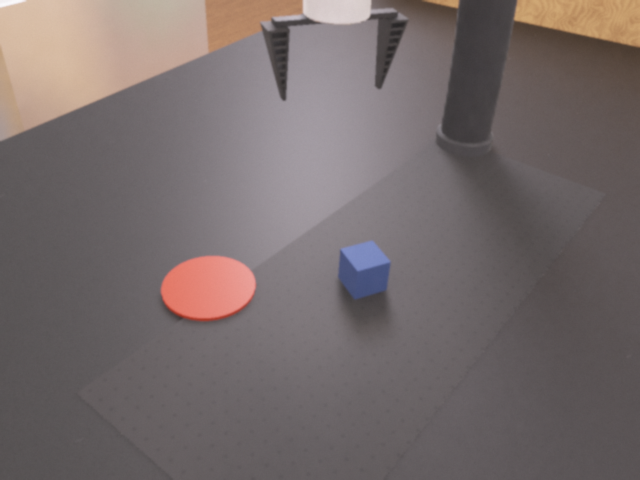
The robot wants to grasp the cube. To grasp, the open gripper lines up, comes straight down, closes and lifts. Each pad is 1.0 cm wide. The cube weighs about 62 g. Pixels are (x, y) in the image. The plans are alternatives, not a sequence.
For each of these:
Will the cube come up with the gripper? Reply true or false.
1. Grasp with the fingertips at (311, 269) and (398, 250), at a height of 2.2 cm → true
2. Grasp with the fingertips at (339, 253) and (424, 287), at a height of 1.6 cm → false
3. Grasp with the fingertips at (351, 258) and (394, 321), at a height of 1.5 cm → true
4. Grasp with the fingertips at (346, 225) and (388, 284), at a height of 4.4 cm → false
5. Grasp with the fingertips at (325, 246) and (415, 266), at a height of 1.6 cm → false
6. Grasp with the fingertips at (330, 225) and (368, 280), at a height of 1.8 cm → false
